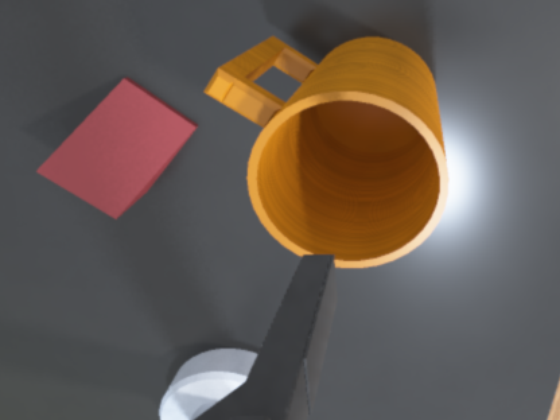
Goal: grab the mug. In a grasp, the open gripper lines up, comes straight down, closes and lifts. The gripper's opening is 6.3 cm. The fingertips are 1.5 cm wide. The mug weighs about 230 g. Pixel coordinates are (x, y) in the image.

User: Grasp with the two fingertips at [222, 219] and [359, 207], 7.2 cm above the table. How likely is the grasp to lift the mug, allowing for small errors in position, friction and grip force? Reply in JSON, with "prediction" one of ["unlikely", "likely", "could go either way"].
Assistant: {"prediction": "could go either way"}
